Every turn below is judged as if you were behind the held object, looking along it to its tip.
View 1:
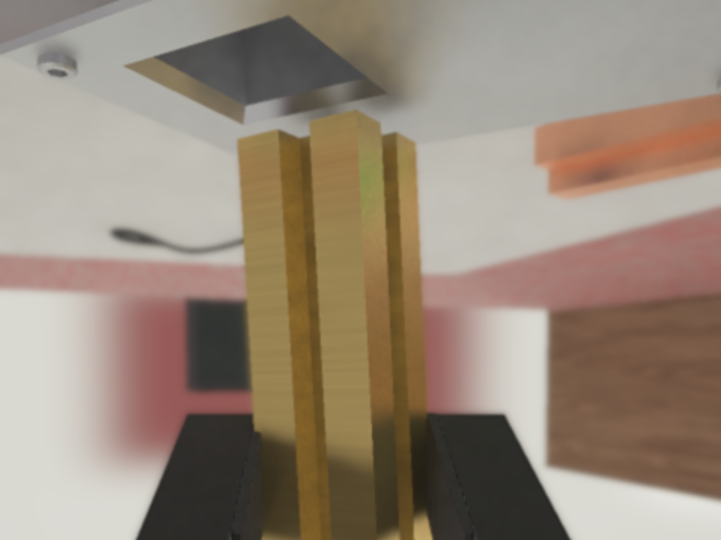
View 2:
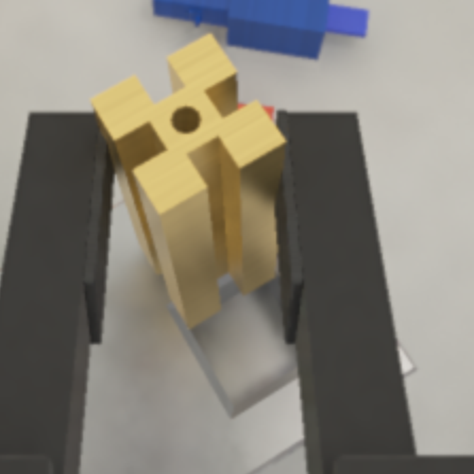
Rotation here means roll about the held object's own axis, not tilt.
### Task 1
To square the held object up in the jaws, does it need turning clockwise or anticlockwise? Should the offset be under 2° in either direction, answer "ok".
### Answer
Clockwise
